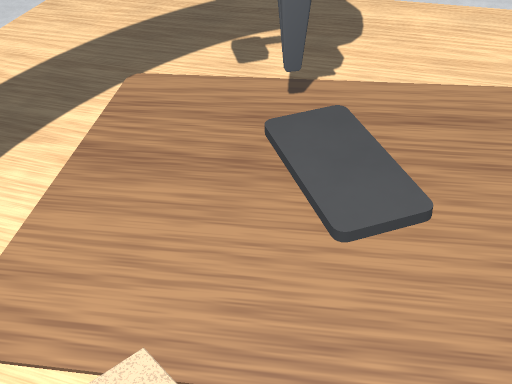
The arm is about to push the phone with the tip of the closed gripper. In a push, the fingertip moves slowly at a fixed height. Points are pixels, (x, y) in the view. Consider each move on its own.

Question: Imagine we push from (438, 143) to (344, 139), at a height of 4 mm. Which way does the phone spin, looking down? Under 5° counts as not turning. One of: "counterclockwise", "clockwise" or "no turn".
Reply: counterclockwise

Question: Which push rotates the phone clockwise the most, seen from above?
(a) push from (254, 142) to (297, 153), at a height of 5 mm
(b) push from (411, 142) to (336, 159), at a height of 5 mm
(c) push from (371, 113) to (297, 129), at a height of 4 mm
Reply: (a)

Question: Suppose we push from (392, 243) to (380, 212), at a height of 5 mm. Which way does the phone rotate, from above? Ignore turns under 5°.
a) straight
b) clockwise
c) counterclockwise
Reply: a

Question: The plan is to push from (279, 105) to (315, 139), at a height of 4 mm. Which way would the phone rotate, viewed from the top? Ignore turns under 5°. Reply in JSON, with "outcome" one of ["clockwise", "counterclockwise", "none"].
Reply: {"outcome": "none"}

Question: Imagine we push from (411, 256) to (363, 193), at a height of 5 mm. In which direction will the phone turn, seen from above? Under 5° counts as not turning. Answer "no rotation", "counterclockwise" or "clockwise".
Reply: no rotation

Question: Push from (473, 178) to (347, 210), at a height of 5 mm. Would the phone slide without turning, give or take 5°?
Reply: No

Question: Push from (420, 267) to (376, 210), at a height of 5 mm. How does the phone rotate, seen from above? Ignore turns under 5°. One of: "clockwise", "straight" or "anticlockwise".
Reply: straight

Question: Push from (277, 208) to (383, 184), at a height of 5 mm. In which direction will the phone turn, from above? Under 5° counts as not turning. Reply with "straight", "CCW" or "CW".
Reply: CCW

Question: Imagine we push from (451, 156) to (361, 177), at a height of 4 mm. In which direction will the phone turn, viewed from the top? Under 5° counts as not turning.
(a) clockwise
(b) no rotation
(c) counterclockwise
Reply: a

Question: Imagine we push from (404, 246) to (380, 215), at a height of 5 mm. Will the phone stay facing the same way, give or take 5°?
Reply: Yes

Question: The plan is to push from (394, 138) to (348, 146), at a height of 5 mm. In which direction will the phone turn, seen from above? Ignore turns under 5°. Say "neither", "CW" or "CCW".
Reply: CCW
